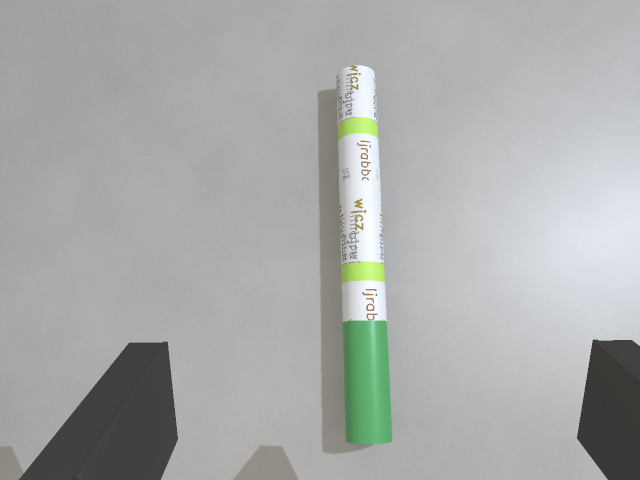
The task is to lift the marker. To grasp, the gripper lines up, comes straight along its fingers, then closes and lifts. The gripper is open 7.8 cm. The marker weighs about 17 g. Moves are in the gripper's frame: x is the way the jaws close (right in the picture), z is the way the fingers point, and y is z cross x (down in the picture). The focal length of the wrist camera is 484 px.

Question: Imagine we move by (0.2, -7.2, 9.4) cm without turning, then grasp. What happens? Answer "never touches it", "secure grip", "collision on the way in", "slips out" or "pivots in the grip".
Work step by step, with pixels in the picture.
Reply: Open fingertips: (243, 43) and (476, 40)
Their height above the table: 4.4 cm
Way in: clear.
Between the pads: nothing. They close 2.6 cm short of it.
Answer: never touches it
